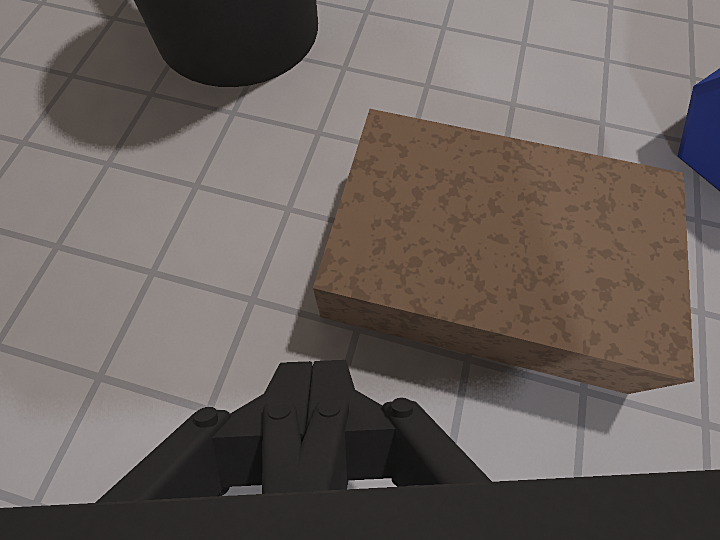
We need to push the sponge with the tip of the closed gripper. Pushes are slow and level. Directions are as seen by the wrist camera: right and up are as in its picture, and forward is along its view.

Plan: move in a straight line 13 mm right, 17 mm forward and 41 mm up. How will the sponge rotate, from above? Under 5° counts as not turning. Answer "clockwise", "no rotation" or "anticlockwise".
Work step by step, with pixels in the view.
The push goes from (314, 382) to (364, 233).
In the view, it goes mostly up.
The center of mass is at (495, 247). Projected to the push's height, it's at (501, 239).
The push's line passes left of the center of mass.
Pushing up, left of the center of mass, turns it clockwise.
Answer: clockwise

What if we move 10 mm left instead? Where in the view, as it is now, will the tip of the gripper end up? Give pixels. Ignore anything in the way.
(275, 382)
